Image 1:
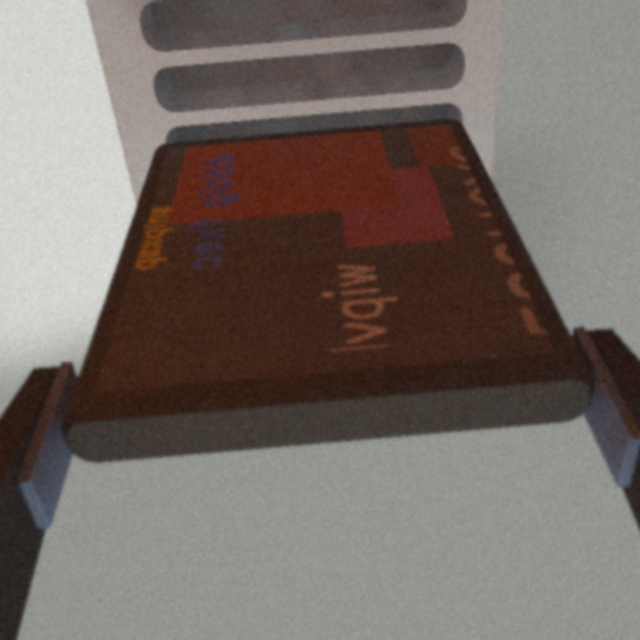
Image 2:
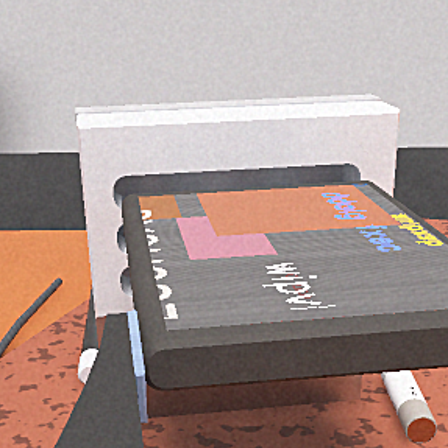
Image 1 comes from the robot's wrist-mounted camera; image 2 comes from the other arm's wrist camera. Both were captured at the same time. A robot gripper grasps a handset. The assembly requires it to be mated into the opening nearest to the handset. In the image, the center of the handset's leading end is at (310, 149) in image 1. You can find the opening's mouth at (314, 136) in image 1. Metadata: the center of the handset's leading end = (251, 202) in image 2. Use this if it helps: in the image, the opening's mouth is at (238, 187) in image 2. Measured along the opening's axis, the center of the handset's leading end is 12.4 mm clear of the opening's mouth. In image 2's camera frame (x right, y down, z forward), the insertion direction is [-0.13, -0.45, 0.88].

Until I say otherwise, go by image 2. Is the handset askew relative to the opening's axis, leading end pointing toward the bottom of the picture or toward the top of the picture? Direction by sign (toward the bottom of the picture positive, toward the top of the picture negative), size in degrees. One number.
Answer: 0.0
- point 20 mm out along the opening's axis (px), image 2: (251, 204)
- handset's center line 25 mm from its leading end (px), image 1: (313, 194)

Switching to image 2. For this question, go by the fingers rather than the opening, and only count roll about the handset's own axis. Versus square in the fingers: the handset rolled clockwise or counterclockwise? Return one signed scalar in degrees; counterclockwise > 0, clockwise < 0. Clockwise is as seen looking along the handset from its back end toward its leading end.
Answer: 1.2
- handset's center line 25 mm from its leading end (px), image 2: (268, 228)

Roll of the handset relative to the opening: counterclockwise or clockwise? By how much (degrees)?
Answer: 0.0°

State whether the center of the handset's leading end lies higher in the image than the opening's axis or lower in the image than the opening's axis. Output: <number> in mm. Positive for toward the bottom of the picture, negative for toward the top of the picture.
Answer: 1
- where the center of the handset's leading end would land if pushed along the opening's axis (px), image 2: (243, 191)
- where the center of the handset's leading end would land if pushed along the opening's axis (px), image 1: (308, 130)
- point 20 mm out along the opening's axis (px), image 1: (317, 167)

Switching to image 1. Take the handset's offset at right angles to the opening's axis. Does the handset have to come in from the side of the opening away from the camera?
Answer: No
